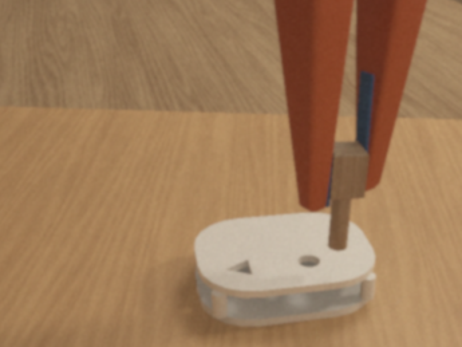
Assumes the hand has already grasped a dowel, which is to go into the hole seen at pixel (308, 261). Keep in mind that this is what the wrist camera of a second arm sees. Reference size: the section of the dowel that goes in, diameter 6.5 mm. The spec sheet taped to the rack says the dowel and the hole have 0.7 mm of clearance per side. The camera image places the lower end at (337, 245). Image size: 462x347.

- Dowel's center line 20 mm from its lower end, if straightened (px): (341, 192)

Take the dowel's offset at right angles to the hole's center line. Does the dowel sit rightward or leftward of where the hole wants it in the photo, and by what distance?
Rightward, 9.3 mm

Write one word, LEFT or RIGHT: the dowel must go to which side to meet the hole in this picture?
LEFT
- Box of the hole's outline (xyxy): [297, 254, 320, 267]

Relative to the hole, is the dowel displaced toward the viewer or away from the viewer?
Toward the viewer

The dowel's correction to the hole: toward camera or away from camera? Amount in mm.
Away from camera, 6.6 mm.
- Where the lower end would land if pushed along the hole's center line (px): (335, 273)

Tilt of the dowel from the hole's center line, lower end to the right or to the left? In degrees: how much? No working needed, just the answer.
Left, 1.2°
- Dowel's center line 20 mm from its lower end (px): (342, 191)
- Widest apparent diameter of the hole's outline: 23 px
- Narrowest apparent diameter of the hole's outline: 12 px
